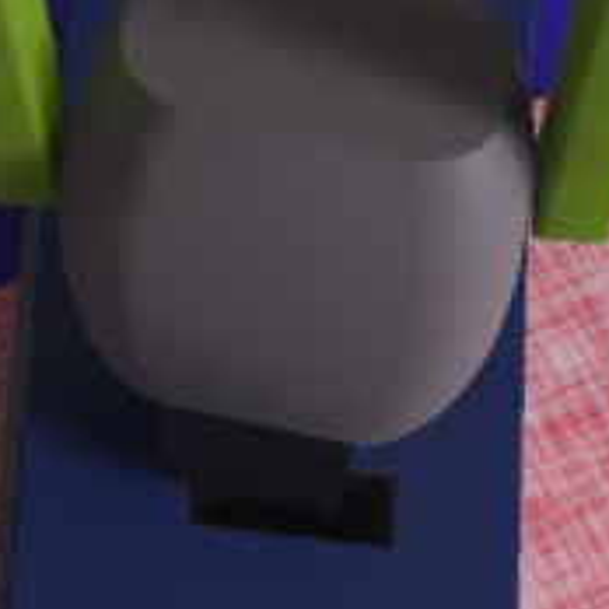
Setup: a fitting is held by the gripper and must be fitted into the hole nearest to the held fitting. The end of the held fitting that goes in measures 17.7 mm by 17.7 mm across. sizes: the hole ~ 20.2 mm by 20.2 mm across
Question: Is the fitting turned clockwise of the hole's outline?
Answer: Yes.
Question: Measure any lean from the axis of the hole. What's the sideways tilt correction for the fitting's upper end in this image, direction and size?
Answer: Right, 7.3°
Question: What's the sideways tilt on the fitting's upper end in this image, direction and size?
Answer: Left, 7.3°
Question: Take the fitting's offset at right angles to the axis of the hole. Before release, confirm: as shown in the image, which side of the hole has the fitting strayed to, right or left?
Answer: Left
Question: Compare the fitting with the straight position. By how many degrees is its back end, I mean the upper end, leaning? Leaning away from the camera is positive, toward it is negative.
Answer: +5.6°
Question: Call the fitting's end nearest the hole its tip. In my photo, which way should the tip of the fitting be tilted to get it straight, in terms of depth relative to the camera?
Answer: Away from the camera
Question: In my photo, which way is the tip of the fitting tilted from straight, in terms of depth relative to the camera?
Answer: Toward the camera
